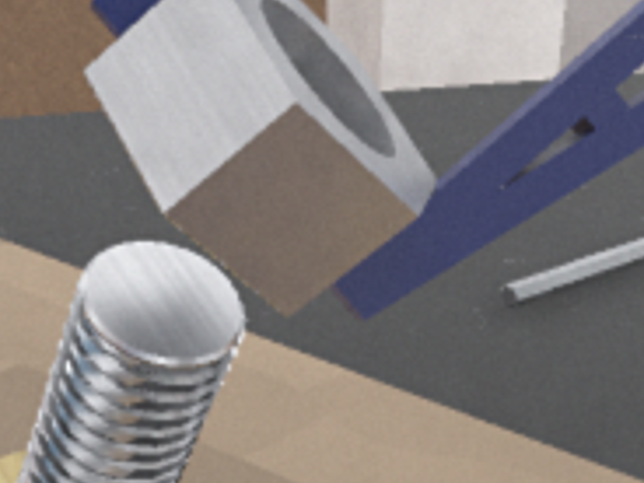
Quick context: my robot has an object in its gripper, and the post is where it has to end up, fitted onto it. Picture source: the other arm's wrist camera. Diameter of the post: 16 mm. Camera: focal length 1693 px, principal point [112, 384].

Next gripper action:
Swing the object's rear end 28.5° left and 20.2° towards the camera, pivoting on its leading end. Then push it straight on.

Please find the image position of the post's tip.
[164, 298]

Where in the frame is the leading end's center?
[205, 180]

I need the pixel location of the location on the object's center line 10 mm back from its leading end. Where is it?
[295, 104]

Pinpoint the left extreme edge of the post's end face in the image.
[89, 271]

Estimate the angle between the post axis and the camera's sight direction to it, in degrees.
46.5°

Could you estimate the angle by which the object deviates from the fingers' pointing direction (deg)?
23.6°

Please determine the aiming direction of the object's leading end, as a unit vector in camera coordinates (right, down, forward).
[-0.72, 0.57, 0.40]

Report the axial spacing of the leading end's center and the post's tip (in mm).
15 mm

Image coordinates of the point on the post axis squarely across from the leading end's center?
[208, 179]

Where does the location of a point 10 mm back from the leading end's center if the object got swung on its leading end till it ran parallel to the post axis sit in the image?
[238, 88]

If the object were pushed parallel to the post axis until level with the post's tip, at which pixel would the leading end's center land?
[161, 299]

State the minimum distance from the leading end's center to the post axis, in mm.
0 mm

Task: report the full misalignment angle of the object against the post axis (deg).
34.4°
